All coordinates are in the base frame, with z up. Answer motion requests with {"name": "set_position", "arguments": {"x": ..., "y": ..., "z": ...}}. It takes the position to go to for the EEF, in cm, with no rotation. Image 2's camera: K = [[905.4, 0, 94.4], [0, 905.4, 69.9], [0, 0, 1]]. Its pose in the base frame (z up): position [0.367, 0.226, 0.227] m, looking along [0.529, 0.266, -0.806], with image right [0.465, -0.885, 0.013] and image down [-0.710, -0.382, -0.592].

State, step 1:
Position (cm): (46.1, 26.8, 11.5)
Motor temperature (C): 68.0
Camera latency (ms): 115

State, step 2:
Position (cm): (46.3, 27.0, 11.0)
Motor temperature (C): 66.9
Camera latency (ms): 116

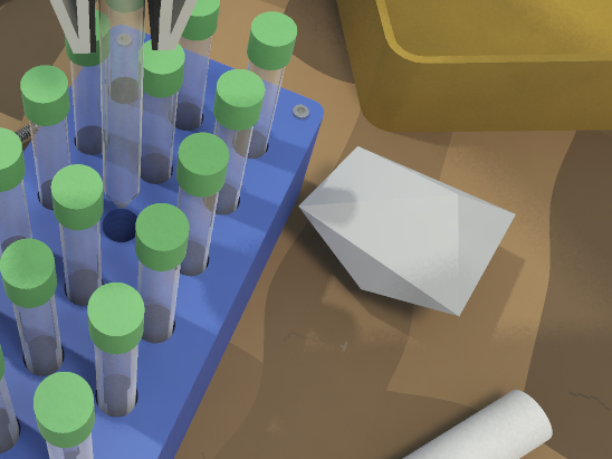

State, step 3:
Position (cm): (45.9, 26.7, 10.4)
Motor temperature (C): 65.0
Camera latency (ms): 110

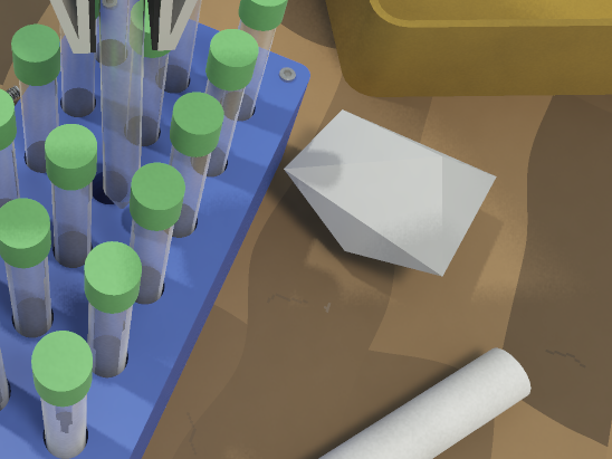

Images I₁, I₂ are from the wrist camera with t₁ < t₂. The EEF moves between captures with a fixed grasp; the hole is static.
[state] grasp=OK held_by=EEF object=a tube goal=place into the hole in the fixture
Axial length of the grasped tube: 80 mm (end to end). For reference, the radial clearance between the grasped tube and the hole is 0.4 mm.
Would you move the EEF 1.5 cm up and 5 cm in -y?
{"name": "set_position", "arguments": {"x": 45.9, "y": 21.7, "z": 11.9}}
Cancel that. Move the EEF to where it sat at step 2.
{"name": "set_position", "arguments": {"x": 46.3, "y": 27.0, "z": 11.0}}
